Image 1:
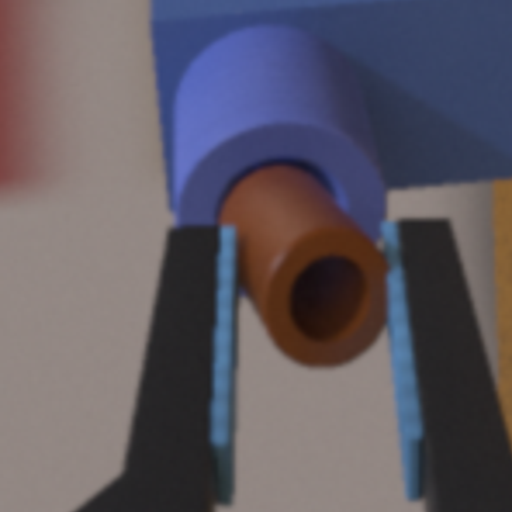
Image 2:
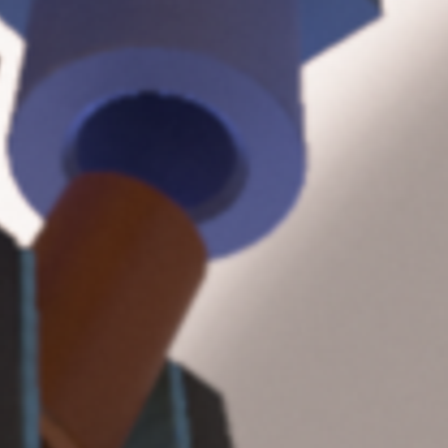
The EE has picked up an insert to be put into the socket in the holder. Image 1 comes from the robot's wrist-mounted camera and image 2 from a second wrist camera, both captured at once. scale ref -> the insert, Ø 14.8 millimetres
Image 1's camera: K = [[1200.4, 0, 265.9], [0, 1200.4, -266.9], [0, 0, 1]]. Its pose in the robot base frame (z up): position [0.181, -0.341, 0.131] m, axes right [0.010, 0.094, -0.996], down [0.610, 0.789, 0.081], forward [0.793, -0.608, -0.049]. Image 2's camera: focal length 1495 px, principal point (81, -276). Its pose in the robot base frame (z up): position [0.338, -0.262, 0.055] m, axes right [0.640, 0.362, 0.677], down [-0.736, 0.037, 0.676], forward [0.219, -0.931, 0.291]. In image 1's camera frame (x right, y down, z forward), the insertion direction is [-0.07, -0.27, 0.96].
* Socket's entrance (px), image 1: (281, 214)
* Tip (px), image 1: (277, 227)
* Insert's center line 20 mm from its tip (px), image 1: (323, 289)
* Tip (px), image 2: (132, 235)
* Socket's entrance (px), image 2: (154, 162)
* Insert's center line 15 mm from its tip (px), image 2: (55, 370)
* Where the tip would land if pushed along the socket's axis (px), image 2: (136, 183)
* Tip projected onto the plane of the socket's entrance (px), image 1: (273, 195)

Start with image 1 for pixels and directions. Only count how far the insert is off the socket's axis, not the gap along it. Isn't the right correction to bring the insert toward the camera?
No

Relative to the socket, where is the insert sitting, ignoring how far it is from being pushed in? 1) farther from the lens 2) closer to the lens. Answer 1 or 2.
2

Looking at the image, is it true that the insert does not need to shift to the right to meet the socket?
No

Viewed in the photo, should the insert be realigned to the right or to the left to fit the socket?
Right

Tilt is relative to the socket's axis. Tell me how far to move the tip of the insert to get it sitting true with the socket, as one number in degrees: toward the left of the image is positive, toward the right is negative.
-12°

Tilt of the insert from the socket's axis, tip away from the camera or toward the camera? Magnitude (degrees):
Away, 18°

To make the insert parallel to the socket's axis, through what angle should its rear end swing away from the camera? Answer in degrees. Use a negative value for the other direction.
18
